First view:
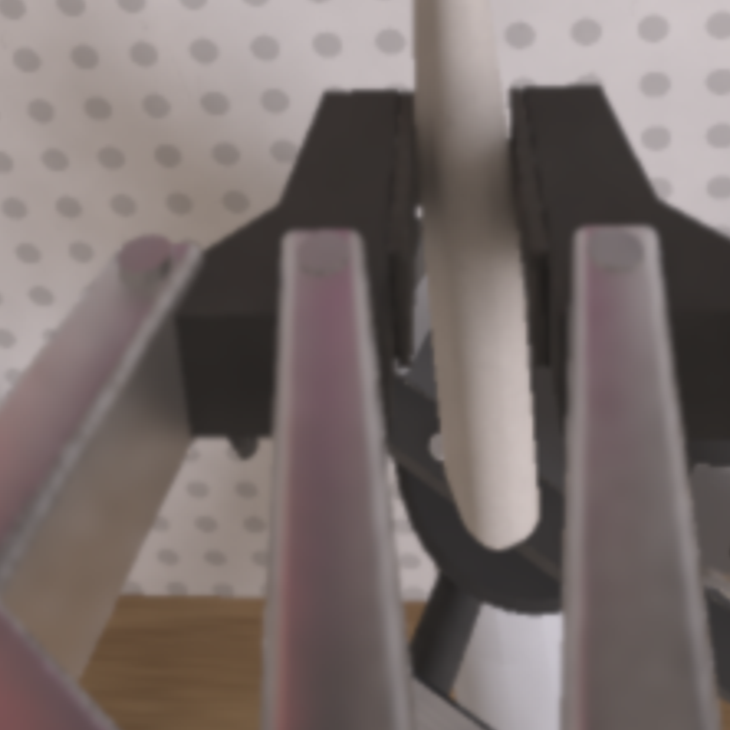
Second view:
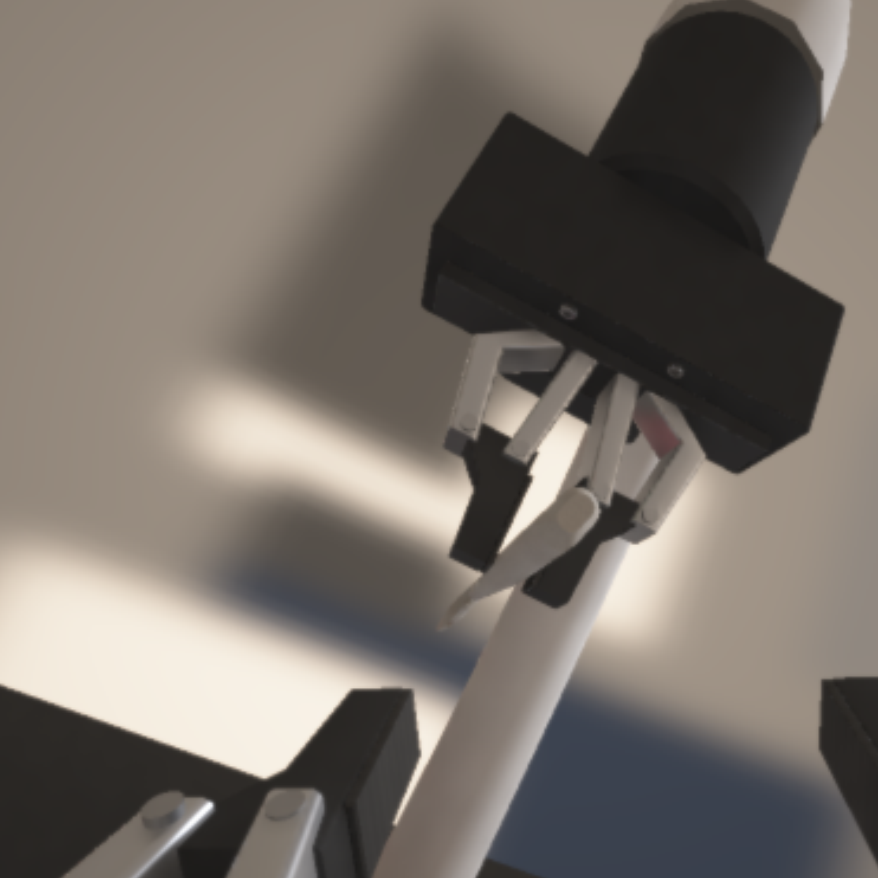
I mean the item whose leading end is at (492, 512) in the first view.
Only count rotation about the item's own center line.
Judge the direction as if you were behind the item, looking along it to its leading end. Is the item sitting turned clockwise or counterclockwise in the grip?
counterclockwise

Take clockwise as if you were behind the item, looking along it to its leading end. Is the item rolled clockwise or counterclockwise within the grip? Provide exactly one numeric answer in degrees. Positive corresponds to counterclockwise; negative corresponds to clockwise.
18
